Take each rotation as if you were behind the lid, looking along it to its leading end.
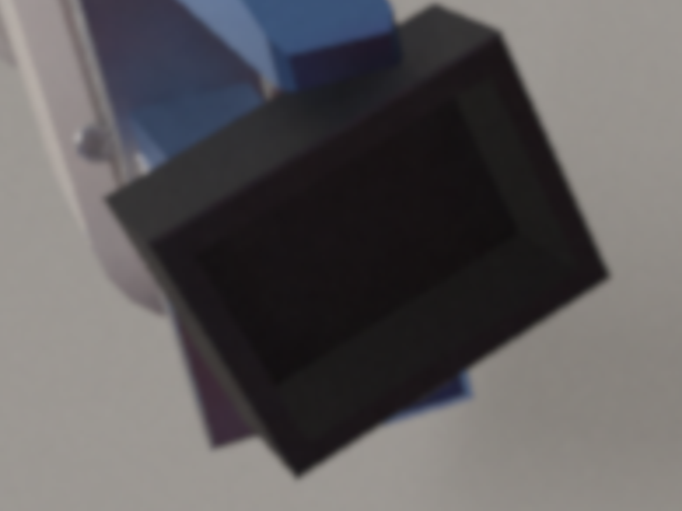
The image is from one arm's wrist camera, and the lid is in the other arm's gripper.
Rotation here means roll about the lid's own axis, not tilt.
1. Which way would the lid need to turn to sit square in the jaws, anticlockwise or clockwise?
Anticlockwise

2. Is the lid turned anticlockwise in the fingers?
No
